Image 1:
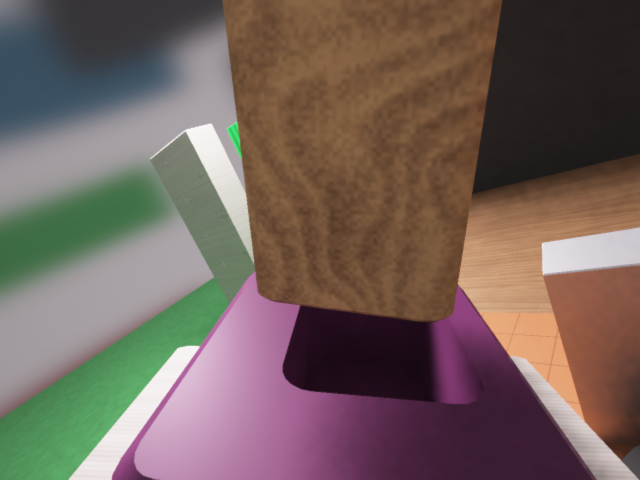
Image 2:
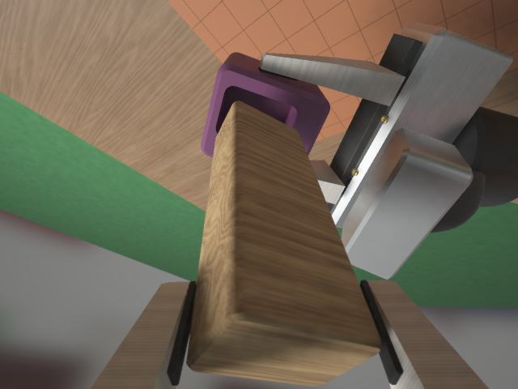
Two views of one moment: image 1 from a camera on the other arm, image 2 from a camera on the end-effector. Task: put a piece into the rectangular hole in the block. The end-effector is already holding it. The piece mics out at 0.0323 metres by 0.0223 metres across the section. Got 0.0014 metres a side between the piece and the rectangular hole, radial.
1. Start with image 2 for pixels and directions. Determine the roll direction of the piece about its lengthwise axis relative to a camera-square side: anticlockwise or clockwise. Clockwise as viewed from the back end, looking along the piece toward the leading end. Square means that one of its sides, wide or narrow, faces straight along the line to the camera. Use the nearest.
clockwise

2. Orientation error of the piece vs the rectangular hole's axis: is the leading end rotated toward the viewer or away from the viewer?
toward

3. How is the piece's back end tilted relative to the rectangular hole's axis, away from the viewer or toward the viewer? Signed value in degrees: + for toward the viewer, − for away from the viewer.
-4

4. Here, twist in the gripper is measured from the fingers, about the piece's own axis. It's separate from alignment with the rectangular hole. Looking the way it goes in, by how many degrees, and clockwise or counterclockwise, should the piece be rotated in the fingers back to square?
It should be rotated 29° counterclockwise back to square.

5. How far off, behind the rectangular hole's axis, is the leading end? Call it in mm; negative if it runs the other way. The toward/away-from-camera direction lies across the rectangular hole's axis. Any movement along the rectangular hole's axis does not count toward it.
2.5

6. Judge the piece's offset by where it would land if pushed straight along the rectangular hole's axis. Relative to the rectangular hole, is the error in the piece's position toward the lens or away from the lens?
Away from the lens

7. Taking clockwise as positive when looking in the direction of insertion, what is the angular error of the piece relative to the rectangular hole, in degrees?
10°

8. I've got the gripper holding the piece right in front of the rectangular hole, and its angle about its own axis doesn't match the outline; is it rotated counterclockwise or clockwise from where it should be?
It's rotated 10° clockwise from where it should be.

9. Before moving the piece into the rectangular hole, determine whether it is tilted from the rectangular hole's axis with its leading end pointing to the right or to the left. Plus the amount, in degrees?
left, 5°

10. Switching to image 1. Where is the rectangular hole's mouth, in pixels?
(373,317)

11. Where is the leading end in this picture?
(366,251)

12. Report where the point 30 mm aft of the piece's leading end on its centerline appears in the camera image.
(372,13)

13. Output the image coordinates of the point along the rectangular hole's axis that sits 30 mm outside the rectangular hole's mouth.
(389,125)

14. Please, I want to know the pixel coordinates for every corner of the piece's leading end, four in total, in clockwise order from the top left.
(324,214), (434,221), (446,325), (259,299)

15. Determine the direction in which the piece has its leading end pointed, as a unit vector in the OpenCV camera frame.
[0.03, 0.92, 0.40]

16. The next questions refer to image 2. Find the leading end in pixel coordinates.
(257,136)

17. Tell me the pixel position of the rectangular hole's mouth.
(255,121)

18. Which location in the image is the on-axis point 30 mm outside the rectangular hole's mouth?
(253,148)

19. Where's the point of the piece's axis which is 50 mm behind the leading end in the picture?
(266,213)

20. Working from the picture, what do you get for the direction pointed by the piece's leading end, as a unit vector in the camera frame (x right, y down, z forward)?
[-0.06, -0.62, 0.78]

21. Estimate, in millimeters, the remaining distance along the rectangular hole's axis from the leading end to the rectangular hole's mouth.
12.0 mm

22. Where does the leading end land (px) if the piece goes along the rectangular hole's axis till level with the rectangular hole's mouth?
(257,127)

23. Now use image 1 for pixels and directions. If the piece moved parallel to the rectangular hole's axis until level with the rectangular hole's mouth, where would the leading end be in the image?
(360,322)

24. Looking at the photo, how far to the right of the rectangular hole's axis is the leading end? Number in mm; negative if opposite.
-2.0
